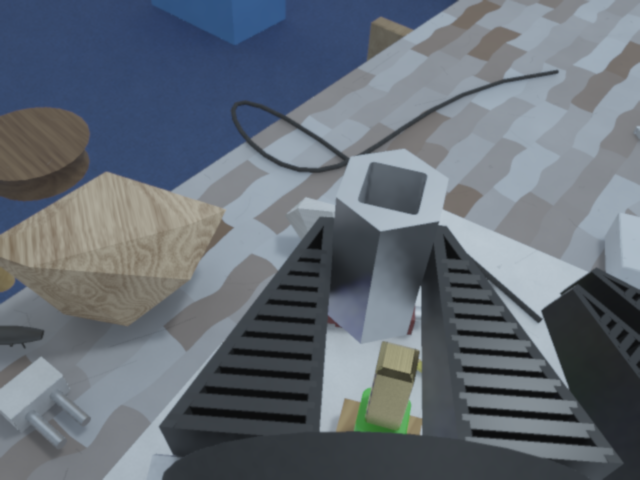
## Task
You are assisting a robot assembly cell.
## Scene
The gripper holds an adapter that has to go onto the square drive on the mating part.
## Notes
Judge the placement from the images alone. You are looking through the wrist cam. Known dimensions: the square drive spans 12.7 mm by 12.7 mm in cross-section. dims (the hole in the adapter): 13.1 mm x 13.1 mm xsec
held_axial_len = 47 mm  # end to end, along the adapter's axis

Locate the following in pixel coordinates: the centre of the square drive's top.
x=398, y=358
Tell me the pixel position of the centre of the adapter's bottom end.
x=371, y=305
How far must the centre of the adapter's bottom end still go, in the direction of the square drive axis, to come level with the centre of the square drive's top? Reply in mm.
28.2 mm
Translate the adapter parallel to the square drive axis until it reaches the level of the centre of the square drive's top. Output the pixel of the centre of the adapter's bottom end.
x=361, y=358
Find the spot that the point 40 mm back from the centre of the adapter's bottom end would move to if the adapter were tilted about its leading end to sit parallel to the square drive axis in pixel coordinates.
x=389, y=201
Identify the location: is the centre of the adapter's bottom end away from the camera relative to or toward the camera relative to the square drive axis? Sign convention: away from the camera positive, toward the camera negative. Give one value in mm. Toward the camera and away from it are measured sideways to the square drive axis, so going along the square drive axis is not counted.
-3.5
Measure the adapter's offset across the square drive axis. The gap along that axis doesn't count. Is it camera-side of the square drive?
Yes.
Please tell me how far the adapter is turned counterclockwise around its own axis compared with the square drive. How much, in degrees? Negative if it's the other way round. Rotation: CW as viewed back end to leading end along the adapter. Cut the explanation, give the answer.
-1
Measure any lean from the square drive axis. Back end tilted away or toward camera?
toward
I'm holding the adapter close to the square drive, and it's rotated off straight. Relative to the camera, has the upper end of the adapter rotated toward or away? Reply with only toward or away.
toward
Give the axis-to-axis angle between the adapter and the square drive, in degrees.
4°
